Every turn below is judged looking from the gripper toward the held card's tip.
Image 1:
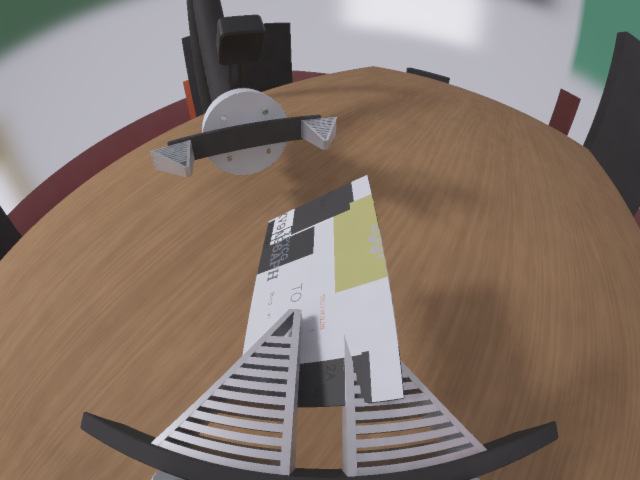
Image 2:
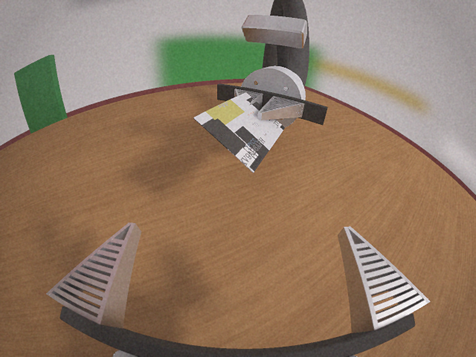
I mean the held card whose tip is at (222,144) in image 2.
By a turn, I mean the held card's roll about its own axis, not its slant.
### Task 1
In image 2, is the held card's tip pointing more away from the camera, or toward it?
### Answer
Toward

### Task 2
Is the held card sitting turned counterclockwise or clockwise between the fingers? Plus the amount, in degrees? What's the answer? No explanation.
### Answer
Counterclockwise, 31°

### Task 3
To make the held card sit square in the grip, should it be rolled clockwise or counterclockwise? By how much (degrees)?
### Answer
Clockwise, 31°

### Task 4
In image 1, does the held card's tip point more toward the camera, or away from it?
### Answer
Away
